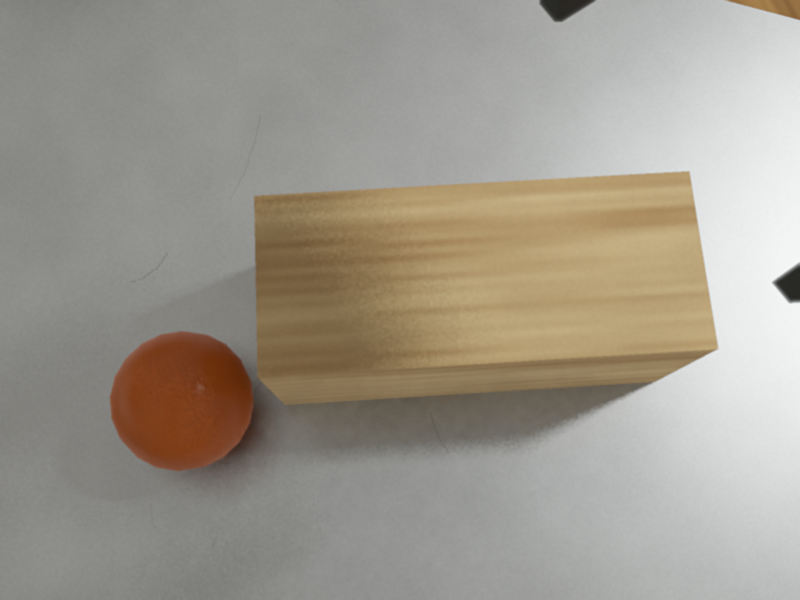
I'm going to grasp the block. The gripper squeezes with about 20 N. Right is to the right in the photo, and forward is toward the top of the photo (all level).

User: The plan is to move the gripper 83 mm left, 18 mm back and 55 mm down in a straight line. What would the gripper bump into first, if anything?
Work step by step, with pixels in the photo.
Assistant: Path of the gripper's tip: (700, 120) to (214, 320)
Height above the table: 107 mm to 52 mm
Nothing is in the way.
Answer: Nothing
